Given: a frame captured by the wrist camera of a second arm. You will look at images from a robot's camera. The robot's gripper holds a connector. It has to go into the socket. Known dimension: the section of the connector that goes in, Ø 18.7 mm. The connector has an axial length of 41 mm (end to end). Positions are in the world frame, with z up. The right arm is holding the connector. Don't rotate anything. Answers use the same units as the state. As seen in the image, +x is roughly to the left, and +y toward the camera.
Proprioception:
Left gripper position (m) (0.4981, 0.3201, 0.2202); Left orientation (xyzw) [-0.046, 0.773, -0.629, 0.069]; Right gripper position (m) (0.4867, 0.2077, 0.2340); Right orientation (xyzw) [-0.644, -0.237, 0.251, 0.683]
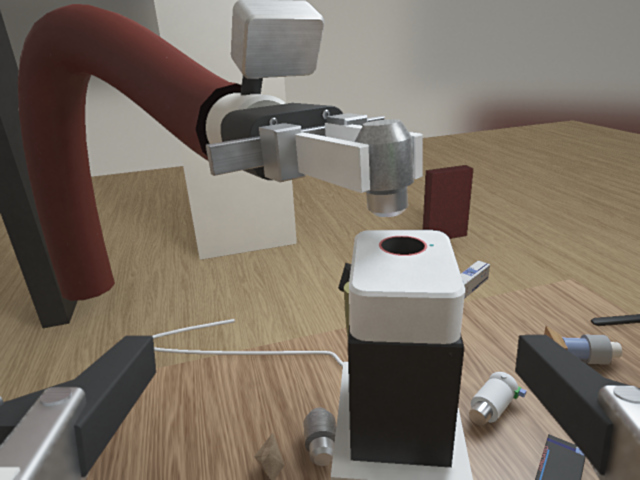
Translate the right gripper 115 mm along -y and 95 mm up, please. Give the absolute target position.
(0.4867, 0.0927, 0.3290)

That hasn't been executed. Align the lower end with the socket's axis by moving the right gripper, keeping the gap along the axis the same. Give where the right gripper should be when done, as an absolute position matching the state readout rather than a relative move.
(0.4798, 0.2216, 0.2340)
